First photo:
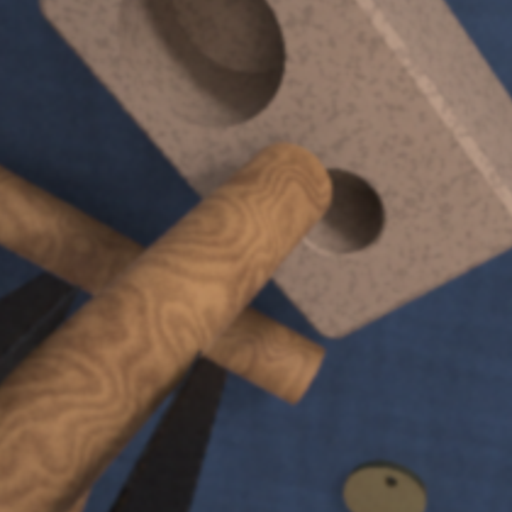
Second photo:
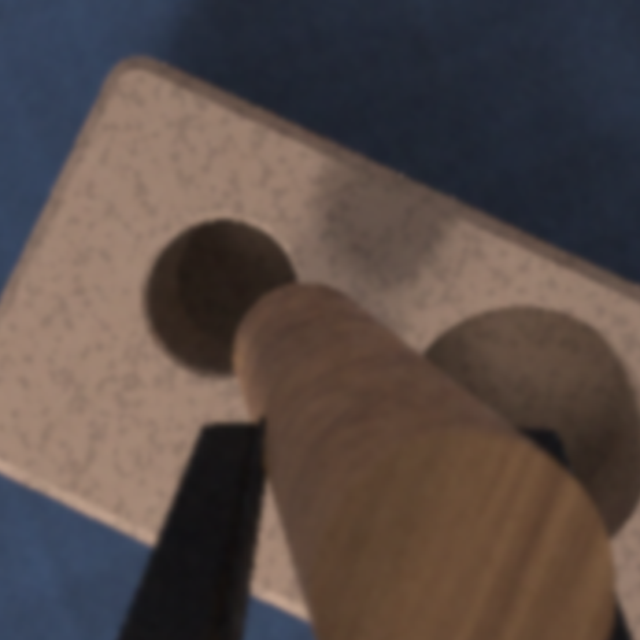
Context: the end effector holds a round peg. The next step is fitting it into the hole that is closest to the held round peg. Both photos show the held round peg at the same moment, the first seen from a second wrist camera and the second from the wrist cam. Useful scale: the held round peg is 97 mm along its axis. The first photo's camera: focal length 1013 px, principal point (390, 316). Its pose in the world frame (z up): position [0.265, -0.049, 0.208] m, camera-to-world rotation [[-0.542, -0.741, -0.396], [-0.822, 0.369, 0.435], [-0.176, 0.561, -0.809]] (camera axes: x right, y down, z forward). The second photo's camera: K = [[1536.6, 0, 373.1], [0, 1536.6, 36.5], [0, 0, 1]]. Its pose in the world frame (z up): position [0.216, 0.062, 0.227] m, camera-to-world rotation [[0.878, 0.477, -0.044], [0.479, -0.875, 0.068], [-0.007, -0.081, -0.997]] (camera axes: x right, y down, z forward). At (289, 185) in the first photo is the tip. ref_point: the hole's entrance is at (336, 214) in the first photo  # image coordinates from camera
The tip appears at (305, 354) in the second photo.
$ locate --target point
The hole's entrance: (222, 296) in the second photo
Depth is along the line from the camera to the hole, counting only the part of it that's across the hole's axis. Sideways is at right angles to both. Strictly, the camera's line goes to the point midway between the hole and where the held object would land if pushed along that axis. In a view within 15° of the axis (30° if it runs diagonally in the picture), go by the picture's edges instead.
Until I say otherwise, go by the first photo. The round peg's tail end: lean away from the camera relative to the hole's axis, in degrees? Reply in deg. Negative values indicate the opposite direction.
-1
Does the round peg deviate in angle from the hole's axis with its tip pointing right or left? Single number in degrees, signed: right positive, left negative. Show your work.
Tip at (289, 185)
50 mm back along its center line: (159, 317)
If it were straight, that would be at (200, 343)
The difference has a component of 48.3 px left
At about 7.04 px/mm, that's 48.3 / 7.04 = 6.9 mm
Its tail end leans asin(6.9 / 50) = 8° that way, so its tip points right
Answer: 8
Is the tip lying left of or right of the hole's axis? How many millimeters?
left, 10.4 mm
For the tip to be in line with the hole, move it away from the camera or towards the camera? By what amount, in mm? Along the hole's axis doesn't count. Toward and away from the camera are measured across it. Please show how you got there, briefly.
Tip at (289, 185), hole at (336, 214)
Gap along the axis ≈ 8.9 mm
Pushed straight in, it lands at (301, 164)
Its miss has a component of 27.9 px towards the camera
Scale that way ≈ 4.44 px/mm
Offset = 27.9 / 4.44 = 6.3 mm
Answer: away, 6.3 mm
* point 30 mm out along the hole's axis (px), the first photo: (298, 297)
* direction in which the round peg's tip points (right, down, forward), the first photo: [0.29, -0.49, 0.82]
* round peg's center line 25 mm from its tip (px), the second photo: (327, 386)
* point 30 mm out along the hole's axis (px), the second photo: (191, 321)
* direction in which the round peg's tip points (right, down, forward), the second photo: [-0.13, 0.07, 0.99]
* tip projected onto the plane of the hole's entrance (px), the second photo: (309, 345)
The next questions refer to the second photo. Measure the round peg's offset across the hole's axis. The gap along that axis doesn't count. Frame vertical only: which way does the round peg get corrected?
Toward the top
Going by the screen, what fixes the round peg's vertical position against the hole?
Bring it higher
